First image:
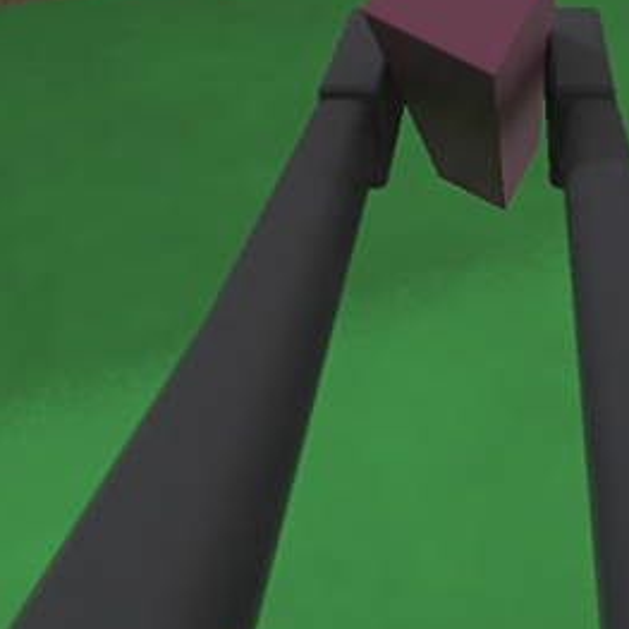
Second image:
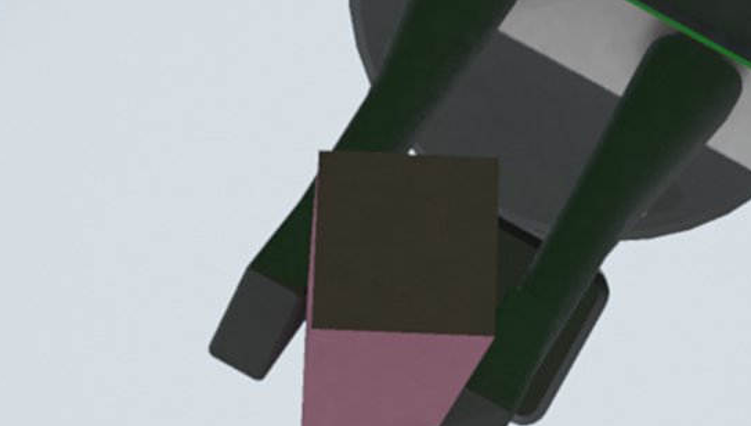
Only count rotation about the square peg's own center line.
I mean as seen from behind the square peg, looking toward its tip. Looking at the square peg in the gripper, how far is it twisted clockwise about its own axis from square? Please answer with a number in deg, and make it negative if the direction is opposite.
27
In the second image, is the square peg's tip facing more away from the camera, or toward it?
Toward
